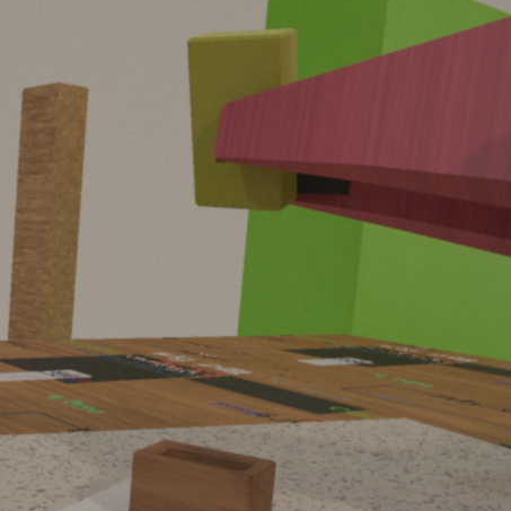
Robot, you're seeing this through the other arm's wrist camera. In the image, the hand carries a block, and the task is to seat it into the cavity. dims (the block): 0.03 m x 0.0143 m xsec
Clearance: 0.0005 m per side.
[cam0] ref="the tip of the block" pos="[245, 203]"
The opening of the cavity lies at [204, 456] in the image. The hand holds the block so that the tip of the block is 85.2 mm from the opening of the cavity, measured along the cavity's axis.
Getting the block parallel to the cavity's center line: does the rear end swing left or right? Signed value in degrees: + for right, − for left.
+6
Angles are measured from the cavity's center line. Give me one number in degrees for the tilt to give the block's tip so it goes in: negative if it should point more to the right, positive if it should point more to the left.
+6°
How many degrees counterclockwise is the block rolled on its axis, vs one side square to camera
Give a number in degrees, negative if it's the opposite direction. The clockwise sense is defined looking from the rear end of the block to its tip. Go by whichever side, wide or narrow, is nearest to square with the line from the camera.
-23
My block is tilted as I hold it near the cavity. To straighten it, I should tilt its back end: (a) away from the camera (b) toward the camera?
a
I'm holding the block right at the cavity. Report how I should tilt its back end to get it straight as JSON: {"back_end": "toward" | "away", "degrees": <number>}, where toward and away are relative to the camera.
{"back_end": "away", "degrees": 19}
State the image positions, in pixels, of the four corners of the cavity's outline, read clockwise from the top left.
[153, 452], [172, 444], [256, 461], [240, 470]
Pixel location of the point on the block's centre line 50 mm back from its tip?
[241, 42]
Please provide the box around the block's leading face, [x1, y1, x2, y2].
[197, 195, 293, 211]
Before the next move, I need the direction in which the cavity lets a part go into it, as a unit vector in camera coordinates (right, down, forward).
[-0.07, 0.99, 0.12]
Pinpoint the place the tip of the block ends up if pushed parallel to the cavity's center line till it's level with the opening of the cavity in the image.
[222, 458]
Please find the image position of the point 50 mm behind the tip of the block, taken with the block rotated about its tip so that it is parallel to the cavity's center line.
[259, 44]
